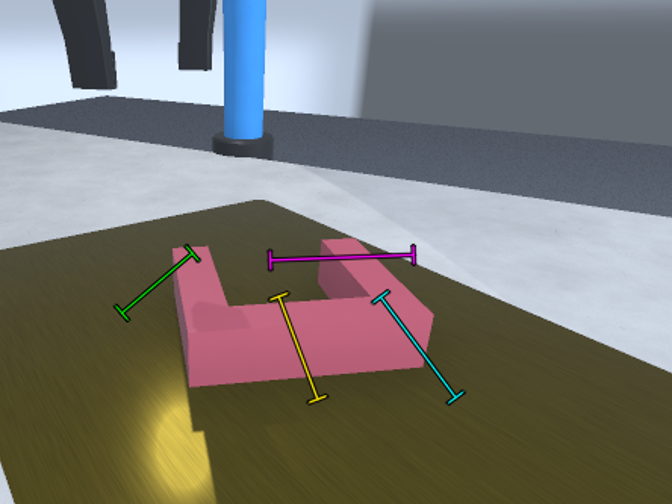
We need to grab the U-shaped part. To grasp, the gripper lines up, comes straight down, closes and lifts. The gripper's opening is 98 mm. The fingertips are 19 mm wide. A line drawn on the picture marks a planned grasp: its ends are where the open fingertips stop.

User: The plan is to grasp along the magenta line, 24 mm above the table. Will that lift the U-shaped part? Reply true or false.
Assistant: true
